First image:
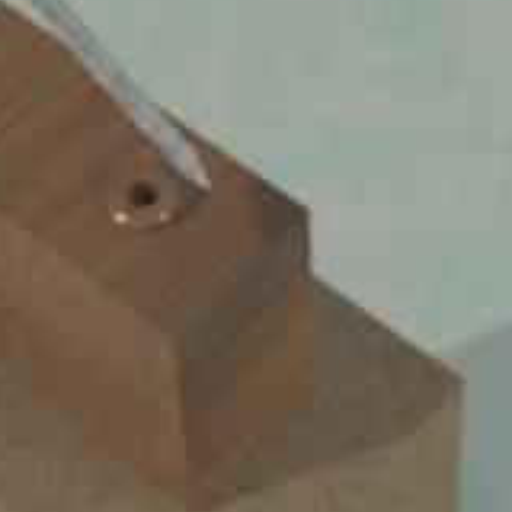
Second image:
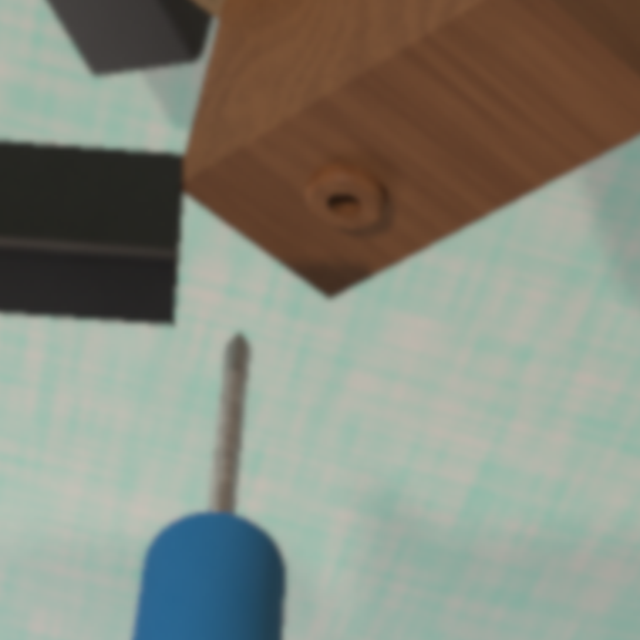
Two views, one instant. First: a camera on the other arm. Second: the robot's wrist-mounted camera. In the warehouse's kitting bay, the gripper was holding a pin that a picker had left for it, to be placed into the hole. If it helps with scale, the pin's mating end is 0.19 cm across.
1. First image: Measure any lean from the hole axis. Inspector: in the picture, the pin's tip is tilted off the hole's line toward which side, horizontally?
Right

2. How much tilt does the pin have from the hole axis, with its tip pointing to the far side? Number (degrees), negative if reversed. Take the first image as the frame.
-12

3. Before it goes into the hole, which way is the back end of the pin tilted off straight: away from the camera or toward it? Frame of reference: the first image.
The back end is tilted 12° away from the camera.

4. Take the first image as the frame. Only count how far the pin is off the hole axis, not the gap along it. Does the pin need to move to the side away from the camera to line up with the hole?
Yes

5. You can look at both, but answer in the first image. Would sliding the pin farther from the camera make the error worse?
No

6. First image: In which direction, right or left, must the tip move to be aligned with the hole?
Left

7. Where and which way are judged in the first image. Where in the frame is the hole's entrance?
(143, 193)

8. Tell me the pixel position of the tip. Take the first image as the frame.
(208, 188)

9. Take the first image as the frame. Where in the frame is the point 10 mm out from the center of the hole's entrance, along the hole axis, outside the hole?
(133, 115)

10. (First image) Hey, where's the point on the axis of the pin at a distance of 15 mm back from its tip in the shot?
(98, 61)

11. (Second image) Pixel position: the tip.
(239, 333)

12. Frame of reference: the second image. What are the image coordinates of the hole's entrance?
(344, 205)

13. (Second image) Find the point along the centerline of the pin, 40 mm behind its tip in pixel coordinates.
(212, 598)

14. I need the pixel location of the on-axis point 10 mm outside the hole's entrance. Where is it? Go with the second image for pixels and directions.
(321, 311)

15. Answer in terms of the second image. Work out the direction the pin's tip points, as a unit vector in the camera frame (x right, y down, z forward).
[0.00, -0.55, 0.84]

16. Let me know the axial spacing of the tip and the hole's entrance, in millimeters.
8.8 mm

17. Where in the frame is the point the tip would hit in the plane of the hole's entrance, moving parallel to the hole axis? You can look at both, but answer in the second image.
(261, 241)

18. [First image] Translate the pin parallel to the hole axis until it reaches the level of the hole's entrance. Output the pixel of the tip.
(214, 255)

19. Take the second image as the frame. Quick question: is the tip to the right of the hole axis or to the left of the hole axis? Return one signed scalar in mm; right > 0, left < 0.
-5.5

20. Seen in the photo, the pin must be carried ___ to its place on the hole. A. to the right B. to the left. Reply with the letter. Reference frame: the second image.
A

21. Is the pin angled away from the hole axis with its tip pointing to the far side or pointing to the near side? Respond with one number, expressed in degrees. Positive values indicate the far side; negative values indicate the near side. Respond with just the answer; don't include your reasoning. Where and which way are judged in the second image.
+30

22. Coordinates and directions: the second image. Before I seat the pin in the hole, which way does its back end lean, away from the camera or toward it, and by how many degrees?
Toward the camera, by 30 degrees.

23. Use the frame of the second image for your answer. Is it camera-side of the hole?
No.

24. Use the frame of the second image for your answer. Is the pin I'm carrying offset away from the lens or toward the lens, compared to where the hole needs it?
It's offset away from the lens.
